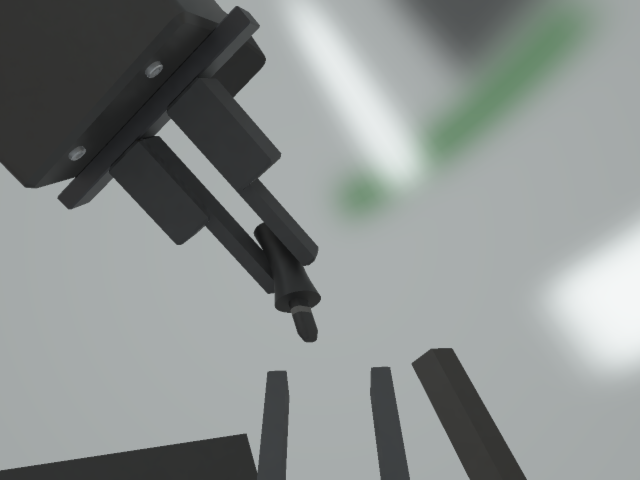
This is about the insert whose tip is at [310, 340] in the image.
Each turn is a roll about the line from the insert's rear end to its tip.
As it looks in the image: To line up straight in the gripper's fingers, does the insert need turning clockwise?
yes
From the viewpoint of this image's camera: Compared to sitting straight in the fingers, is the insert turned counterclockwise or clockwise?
counterclockwise
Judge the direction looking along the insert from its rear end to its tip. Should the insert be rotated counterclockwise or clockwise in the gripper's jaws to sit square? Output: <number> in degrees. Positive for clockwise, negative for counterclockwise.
-10
